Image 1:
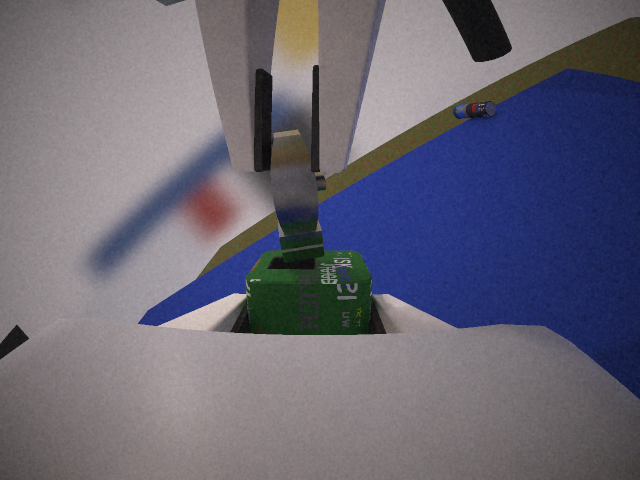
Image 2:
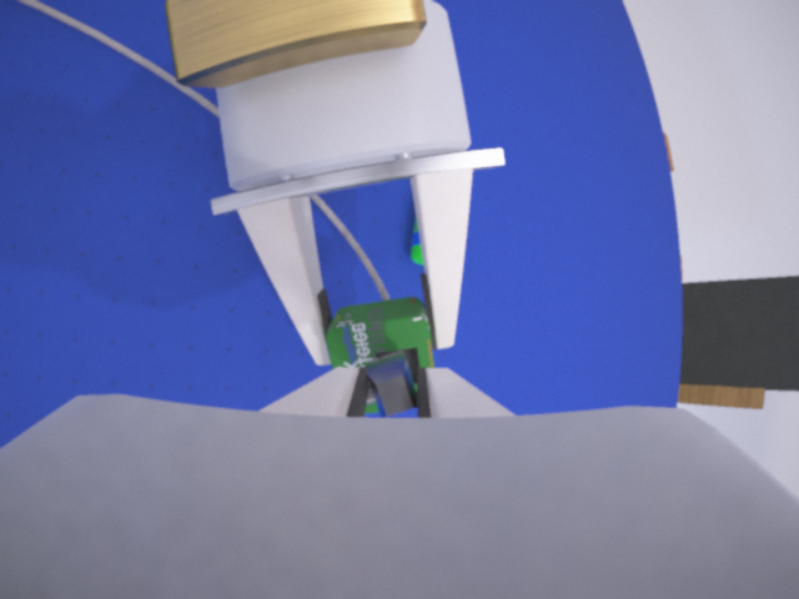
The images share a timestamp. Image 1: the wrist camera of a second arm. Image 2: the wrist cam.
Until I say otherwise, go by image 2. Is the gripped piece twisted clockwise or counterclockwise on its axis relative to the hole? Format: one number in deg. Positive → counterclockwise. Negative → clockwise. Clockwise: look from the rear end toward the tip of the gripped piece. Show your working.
Across its tip, its midline runs from (373, 378) to (406, 367)
Matched to the hole, that would run from (372, 375) to (406, 369)
So it's rolled about 8° counterclockwise
So: 8
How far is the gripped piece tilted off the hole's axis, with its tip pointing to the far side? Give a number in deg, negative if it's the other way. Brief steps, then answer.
Tip at (389, 372)
30 mm back along its center line: (393, 391)
If it were straight, that would be at (388, 426)
The difference has a component of 31.5 px to the near side
At about 3.26 px/mm, that's 31.5 / 3.26 = 9.7 mm
Its rear end leans asin(9.7 / 30) = 19° that way, so its tip points to the far side
So: 19
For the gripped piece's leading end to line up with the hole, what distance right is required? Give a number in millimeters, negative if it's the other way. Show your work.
Tip at (389, 372), hole at (399, 368)
Gap along the axis ≈ 4.4 mm
Pushed straight in, it lands at (389, 366)
Its miss has a component of 9.5 px left
Scale that way ≈ 2.97 px/mm
Offset = 9.5 / 2.97 = 3.2 mm
So: 3.2
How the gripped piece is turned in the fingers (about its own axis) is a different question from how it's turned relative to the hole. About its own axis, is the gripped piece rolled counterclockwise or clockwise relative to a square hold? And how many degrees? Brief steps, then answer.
Across its tip, its midline runs from (373, 378) to (406, 367)
Square in the fingers, that would run from (372, 372) to (406, 372)
So it's rolled about 18° counterclockwise
So: Counterclockwise, 18°
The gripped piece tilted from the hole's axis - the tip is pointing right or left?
Left
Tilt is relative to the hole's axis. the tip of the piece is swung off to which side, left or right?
left
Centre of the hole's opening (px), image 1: (292, 262)
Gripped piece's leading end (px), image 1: (302, 249)
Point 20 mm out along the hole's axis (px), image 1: (291, 197)
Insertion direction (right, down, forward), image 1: [0.00, 0.98, 0.20]
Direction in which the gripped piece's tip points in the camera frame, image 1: [0.09, 0.86, 0.50]
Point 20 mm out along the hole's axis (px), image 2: (400, 400)
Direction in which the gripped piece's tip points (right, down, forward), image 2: [-0.06, 0.03, 1.00]
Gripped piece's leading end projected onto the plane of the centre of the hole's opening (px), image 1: (302, 263)
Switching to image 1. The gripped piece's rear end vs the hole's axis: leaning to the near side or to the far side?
Near side
